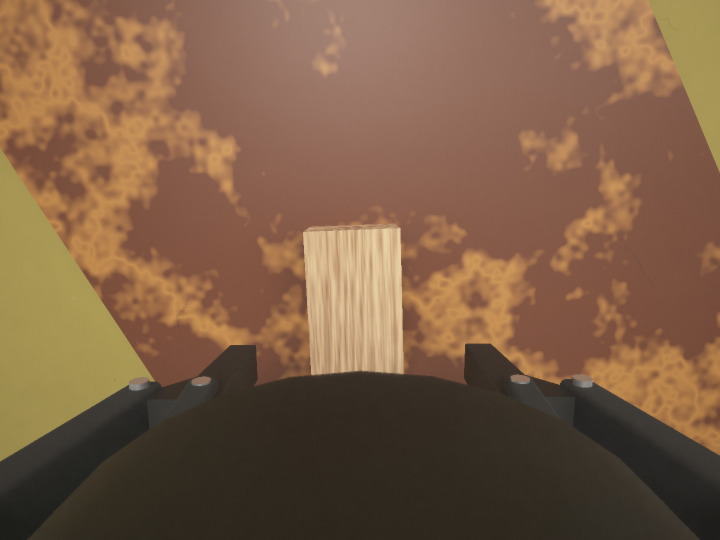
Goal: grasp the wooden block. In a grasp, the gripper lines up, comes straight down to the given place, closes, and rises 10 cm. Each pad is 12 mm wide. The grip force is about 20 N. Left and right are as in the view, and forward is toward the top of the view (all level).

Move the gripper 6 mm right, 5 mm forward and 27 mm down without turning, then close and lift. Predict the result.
It's held firmly, and lifts cleanly.

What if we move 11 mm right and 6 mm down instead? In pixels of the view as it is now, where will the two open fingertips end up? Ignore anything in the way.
(292, 356) and (492, 355)

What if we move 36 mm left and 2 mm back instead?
(145, 369) and (353, 368)

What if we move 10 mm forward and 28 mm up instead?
(232, 366) and (489, 365)

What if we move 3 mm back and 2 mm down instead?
(258, 369) and (463, 368)

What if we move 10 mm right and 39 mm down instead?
(303, 328) and (468, 327)

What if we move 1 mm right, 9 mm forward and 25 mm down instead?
(271, 316) and (451, 314)

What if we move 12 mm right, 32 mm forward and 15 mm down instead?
(296, 258) and (491, 257)
